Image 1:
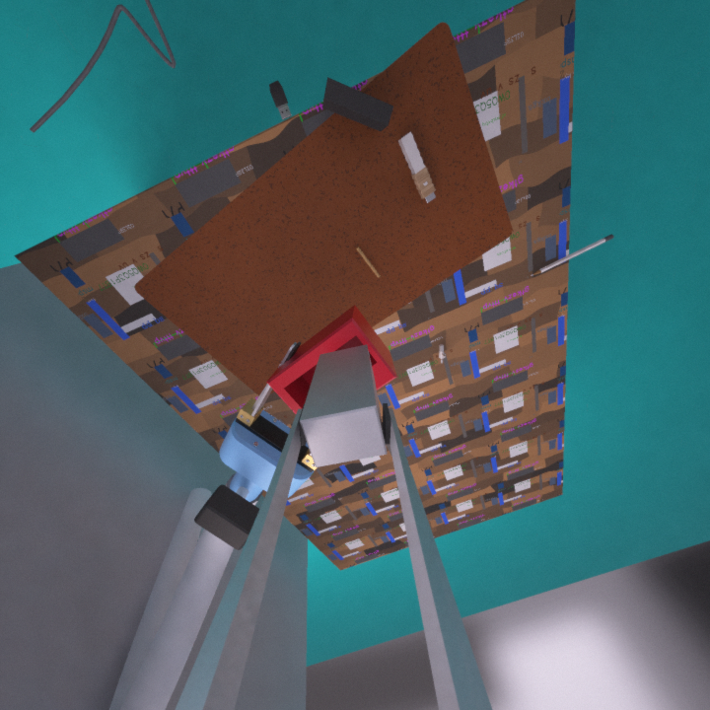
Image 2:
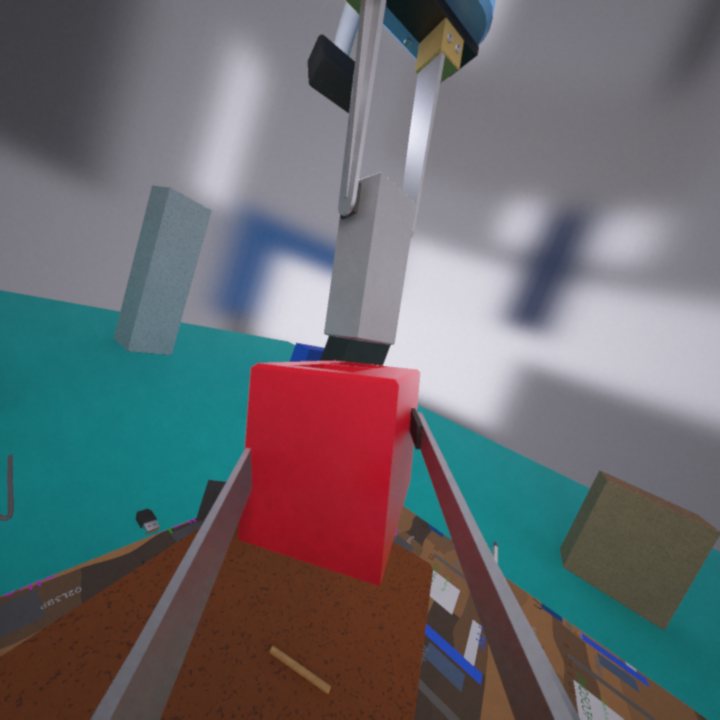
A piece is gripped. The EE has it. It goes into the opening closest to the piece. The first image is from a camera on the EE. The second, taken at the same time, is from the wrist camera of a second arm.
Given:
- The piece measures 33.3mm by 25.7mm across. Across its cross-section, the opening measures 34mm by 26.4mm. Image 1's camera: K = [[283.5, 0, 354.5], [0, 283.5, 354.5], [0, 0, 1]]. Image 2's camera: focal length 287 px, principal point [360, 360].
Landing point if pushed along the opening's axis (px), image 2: [357, 364]

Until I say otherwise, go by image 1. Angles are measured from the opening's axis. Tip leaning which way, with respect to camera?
Toward the camera.

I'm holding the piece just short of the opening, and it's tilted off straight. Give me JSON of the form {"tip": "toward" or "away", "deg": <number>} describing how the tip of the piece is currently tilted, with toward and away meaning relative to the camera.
{"tip": "toward", "deg": 2}
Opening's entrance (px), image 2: [360, 365]
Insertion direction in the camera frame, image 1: [0.03, -0.31, 0.95]

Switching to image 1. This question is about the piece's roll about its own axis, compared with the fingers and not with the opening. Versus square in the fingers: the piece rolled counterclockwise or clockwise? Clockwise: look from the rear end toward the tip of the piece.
Counterclockwise
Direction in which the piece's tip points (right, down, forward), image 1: [-0.01, -0.35, 0.94]
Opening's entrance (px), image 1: [348, 362]
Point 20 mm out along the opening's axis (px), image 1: [347, 371]

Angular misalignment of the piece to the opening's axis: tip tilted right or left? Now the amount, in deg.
2° left
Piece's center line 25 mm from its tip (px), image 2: [366, 296]

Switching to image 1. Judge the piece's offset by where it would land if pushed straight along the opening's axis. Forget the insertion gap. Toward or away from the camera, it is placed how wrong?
Too much toward the camera

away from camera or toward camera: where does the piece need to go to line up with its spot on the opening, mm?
away from camera, 2.1 mm
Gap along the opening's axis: 14.2 mm
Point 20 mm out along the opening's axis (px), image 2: [363, 330]
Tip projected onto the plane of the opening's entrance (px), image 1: [348, 359]
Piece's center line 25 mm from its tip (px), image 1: [347, 381]
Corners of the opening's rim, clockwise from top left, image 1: [320, 361], [356, 335], [377, 362], [341, 387]

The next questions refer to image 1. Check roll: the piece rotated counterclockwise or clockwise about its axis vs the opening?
Clockwise

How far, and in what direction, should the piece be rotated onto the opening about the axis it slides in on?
24 degrees counterclockwise
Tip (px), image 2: [359, 340]

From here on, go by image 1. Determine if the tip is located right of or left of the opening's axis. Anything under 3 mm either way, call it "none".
none
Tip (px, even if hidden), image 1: [347, 365]

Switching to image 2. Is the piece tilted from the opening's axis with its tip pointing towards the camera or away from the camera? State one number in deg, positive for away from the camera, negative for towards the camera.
1

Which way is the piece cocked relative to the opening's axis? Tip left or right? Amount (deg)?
3° left
